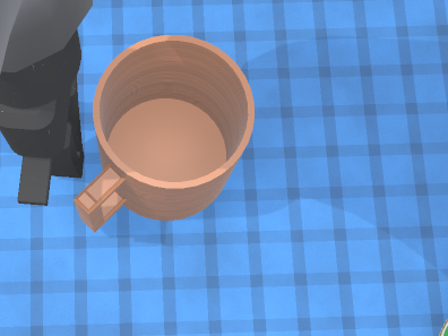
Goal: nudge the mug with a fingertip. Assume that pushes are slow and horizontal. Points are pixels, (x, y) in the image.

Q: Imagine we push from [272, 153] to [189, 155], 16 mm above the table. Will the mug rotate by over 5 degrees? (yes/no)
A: no
